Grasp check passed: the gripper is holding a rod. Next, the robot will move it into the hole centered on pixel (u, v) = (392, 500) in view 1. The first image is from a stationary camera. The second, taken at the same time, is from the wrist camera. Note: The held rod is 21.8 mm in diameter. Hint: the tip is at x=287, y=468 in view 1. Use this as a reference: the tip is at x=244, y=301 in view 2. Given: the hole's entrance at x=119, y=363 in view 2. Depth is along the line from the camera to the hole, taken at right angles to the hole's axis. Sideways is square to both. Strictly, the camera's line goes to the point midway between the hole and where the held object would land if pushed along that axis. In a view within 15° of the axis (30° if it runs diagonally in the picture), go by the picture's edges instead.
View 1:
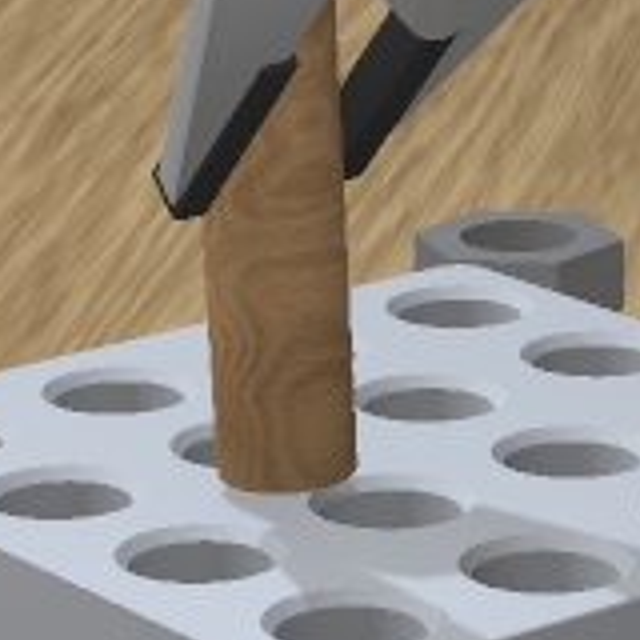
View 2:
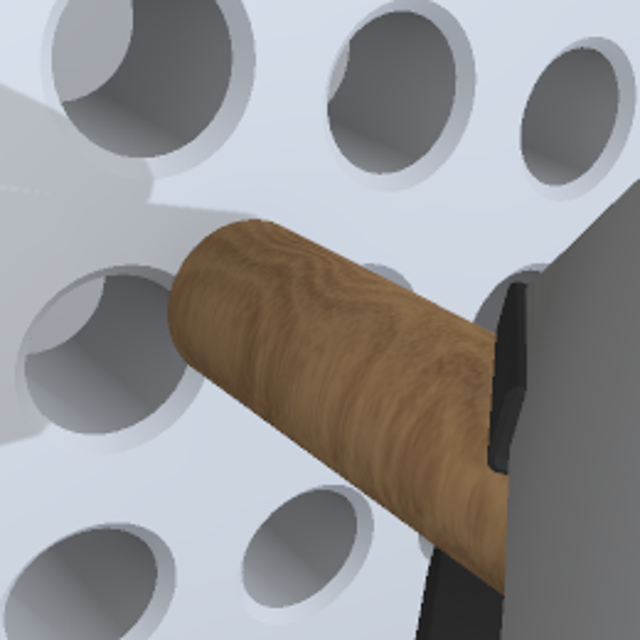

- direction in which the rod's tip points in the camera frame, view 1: [0.06, 0.89, 0.44]
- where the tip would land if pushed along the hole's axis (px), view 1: x=287, y=489
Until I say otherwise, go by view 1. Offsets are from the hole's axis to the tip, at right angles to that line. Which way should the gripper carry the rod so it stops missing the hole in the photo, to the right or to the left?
It should carry it to the right.
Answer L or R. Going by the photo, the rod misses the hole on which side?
L
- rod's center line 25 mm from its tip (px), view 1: x=278, y=314
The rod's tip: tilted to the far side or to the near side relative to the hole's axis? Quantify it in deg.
far side, 1.7 degrees
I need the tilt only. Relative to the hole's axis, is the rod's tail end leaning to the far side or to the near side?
near side
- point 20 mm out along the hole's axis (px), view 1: x=391, y=375
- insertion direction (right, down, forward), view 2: [-0.65, -0.43, 0.63]
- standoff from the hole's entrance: 3.4 mm
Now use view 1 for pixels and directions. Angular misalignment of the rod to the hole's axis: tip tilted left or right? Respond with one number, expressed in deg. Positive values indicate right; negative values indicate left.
+2.0
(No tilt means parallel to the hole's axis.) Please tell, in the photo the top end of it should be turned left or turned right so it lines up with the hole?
right
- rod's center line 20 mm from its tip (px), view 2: x=334, y=356
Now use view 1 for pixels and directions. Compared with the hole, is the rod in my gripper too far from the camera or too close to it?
It's too far from the camera.
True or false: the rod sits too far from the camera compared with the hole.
True
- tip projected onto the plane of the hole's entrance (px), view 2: x=231, y=292
